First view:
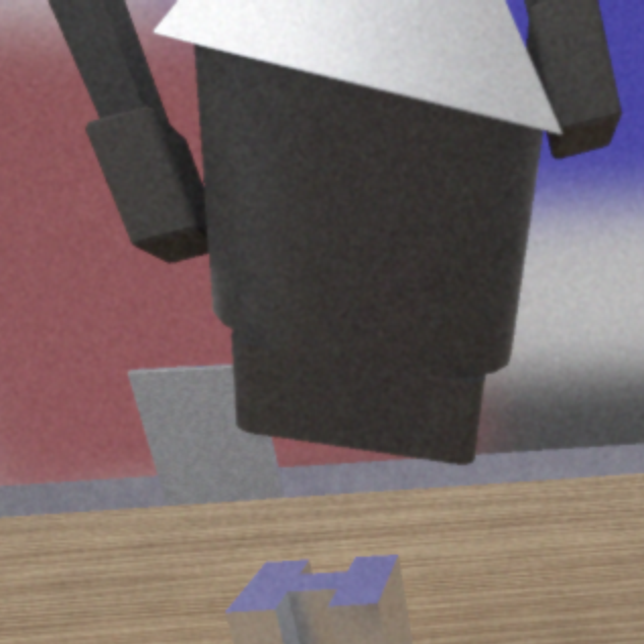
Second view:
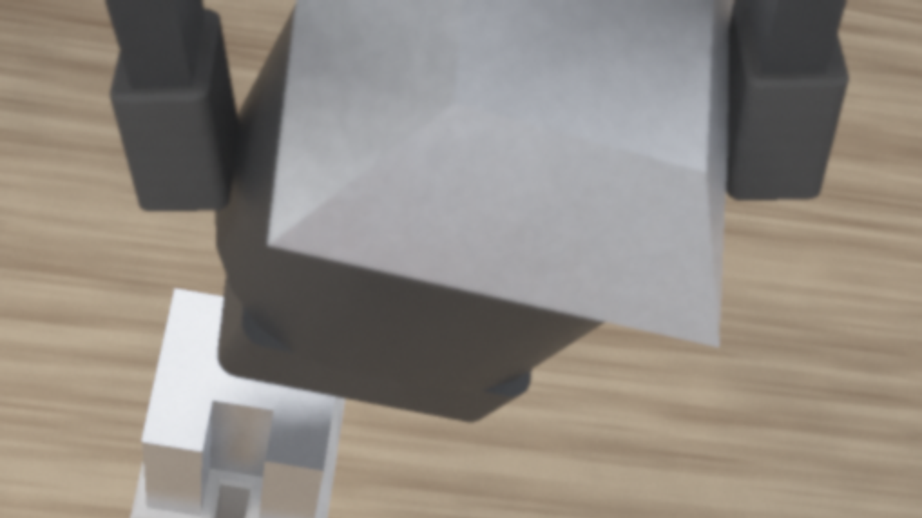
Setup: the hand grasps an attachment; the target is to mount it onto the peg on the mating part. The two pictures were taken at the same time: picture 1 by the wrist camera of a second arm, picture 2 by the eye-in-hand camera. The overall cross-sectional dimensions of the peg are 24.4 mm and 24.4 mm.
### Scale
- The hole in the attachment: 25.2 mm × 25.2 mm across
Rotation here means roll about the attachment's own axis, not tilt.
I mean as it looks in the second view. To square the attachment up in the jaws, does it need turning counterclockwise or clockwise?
counterclockwise
